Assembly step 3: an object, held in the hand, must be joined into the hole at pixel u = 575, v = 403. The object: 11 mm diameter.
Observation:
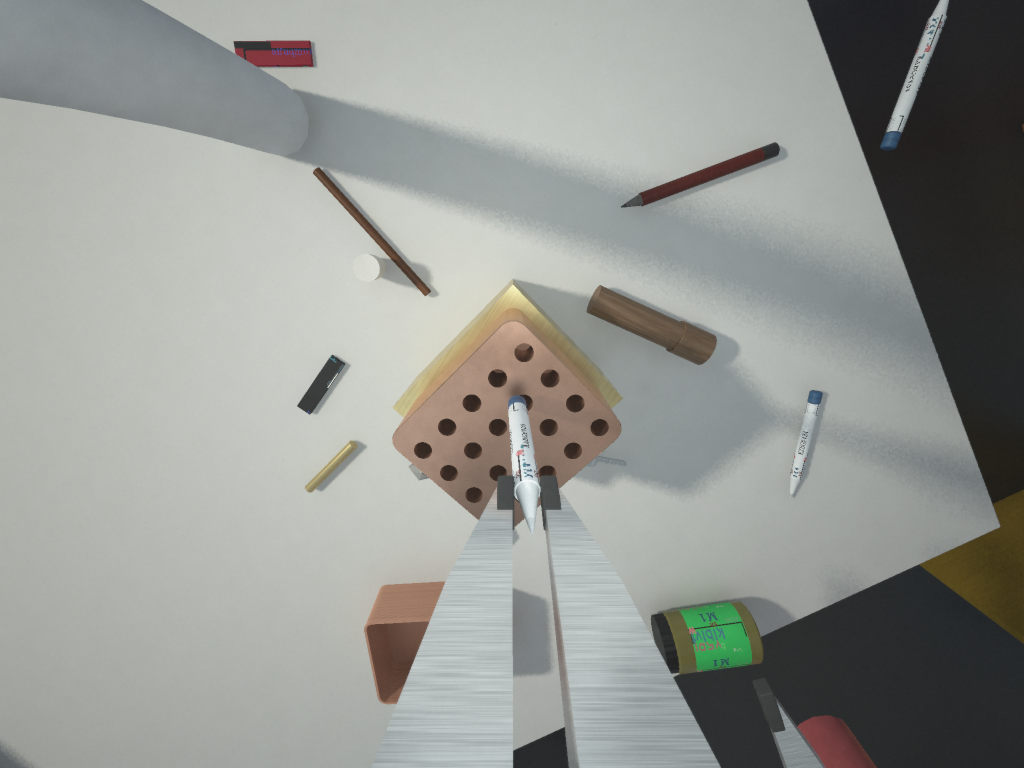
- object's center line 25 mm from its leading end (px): (519, 420)
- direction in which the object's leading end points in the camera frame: [-0.03, -0.34, 0.94]
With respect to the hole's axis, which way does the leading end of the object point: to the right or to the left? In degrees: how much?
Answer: left, 1.0°
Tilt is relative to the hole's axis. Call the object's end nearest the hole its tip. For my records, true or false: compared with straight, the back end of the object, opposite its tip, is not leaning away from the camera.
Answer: False
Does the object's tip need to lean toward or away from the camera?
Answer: It needs to lean away from the camera.
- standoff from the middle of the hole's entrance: 9.9 mm
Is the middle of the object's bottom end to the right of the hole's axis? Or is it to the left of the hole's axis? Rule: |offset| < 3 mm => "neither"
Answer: left
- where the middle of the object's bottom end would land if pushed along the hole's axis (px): (516, 398)
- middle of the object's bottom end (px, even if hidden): (516, 403)
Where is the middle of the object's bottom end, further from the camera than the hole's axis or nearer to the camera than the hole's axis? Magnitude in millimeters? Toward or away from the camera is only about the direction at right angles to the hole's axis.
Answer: nearer, 12.3 mm
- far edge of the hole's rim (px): (577, 412)
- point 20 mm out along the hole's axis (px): (580, 414)
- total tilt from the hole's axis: 4.1°
